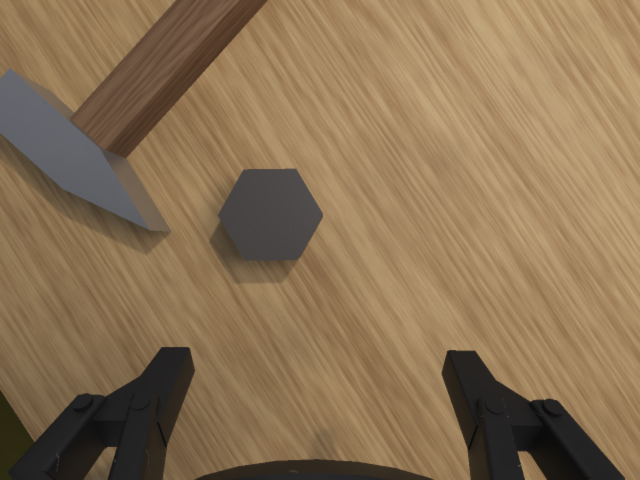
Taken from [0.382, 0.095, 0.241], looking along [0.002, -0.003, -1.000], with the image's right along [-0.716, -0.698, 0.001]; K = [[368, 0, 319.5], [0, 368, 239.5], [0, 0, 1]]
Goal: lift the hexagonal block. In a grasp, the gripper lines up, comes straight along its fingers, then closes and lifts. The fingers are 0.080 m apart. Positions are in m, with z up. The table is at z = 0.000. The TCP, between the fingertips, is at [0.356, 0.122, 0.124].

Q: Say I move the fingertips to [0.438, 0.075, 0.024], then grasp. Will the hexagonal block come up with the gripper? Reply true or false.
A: false

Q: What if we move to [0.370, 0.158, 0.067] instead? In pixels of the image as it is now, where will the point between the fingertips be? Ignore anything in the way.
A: [244, 354]

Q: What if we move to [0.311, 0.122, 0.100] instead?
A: [401, 422]

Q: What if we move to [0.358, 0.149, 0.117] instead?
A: [258, 406]
